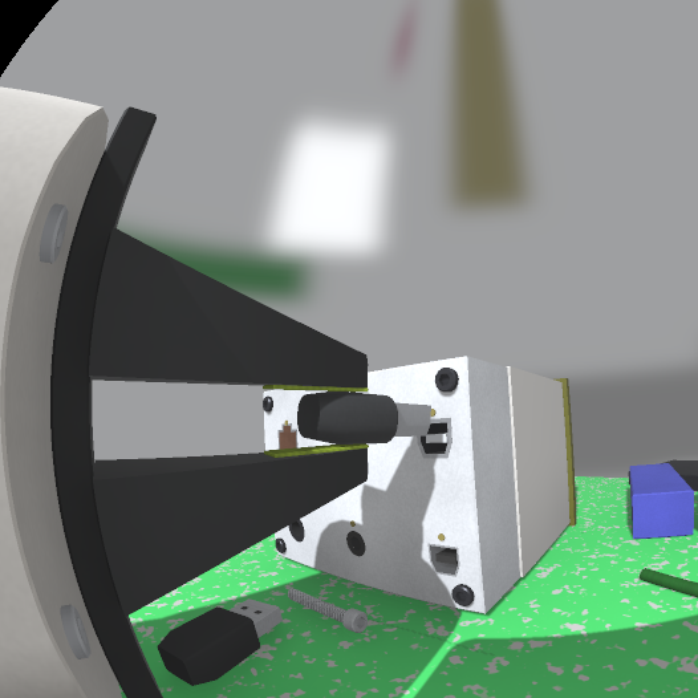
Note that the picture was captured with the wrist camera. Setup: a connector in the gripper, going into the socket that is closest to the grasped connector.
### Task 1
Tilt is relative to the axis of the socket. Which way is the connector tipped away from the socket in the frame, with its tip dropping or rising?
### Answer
dropping
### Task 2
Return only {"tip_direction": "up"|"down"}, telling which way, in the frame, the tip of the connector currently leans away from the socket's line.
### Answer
{"tip_direction": "down"}
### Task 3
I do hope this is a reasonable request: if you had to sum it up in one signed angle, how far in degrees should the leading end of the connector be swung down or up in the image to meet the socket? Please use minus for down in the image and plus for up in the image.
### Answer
+2°
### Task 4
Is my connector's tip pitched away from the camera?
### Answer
No.
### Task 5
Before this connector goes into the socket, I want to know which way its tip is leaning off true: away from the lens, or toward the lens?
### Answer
Toward the lens
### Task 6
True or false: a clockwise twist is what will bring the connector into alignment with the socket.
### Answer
False
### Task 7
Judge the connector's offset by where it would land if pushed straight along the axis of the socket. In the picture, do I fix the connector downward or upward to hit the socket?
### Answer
Fix it downward in the picture.
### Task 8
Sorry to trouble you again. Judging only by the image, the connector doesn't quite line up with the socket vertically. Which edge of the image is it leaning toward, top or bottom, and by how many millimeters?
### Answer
Top, 4.8 mm
